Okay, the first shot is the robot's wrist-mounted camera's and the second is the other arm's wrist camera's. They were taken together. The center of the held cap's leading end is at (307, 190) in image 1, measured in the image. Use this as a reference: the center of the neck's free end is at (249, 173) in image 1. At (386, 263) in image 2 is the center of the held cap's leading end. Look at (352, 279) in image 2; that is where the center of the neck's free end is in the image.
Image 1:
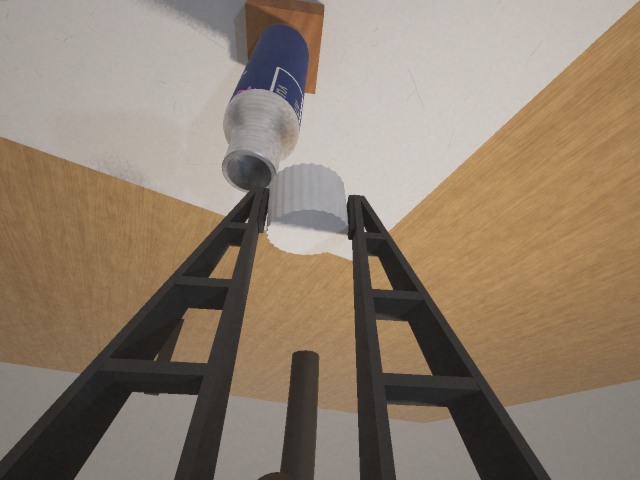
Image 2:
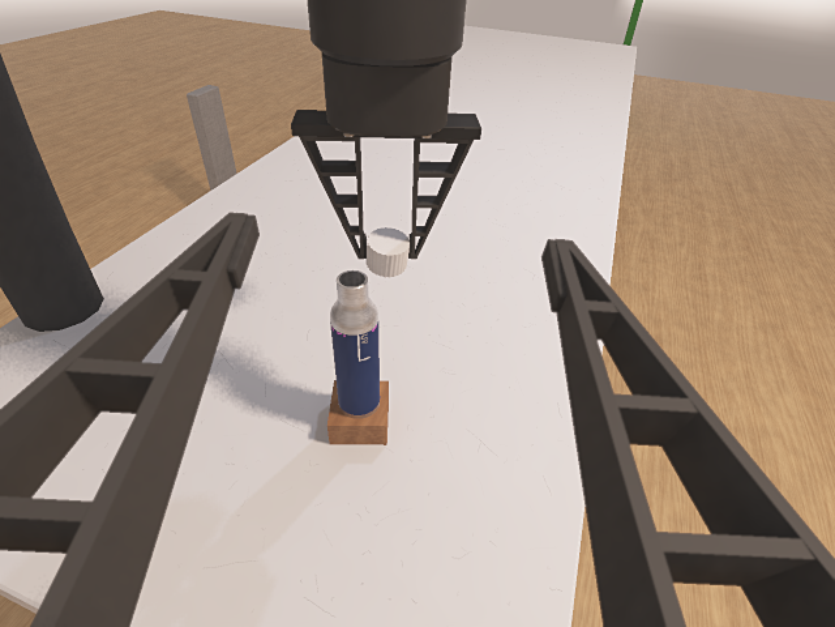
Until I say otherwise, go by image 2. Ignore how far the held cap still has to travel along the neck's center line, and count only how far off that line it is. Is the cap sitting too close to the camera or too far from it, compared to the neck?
Too far
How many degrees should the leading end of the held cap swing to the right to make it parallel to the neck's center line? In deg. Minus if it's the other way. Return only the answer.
4
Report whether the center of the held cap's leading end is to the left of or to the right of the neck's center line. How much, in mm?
Right, 20.0 mm
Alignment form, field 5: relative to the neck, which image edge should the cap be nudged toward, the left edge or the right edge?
Left edge
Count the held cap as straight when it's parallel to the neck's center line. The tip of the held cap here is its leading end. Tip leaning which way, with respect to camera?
Away from the camera.
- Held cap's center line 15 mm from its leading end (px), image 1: (307, 230)
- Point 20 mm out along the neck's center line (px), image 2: (350, 250)
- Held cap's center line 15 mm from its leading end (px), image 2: (388, 243)
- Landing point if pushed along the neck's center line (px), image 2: (386, 276)
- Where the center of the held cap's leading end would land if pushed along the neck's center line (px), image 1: (308, 172)
